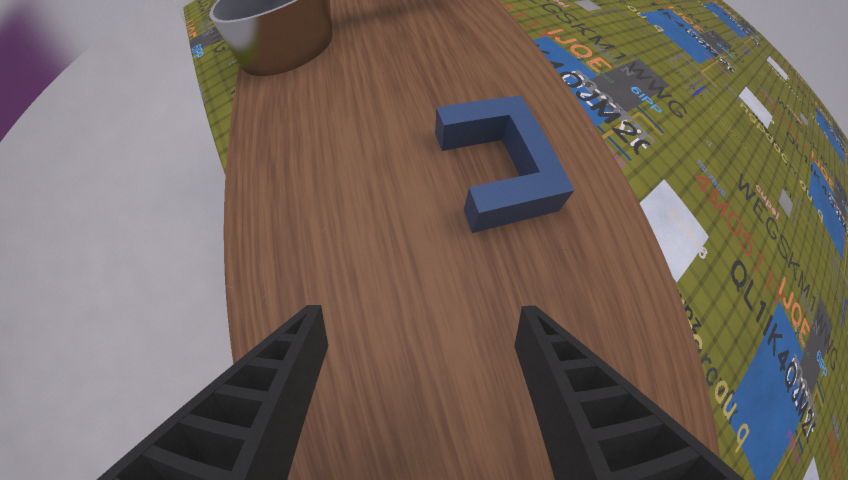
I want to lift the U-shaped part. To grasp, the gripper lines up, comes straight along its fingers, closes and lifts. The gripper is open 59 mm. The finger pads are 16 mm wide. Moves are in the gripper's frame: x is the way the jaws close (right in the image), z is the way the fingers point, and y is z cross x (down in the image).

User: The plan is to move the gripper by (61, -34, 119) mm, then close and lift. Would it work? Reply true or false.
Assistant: true
